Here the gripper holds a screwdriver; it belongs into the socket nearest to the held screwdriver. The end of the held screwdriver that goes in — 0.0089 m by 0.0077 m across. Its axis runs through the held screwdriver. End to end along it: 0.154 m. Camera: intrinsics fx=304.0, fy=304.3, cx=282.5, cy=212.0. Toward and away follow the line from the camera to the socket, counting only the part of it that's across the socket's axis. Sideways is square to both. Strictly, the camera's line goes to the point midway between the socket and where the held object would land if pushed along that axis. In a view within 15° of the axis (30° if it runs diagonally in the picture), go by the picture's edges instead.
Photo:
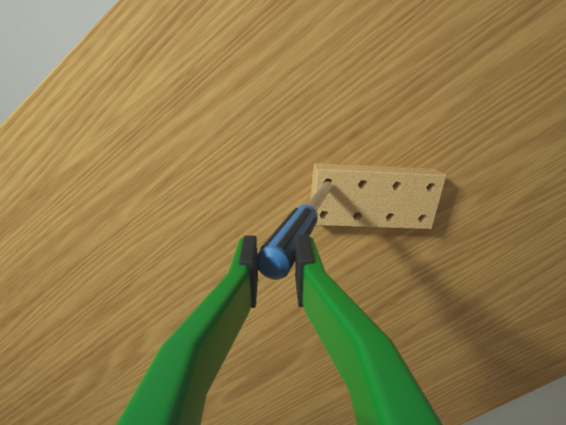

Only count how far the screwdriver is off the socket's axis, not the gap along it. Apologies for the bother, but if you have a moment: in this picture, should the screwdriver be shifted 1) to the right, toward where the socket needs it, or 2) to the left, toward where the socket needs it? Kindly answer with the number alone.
1

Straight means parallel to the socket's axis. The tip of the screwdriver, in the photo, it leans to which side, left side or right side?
right

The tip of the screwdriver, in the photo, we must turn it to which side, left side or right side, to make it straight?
left

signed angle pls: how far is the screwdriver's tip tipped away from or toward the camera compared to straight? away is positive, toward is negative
+14°
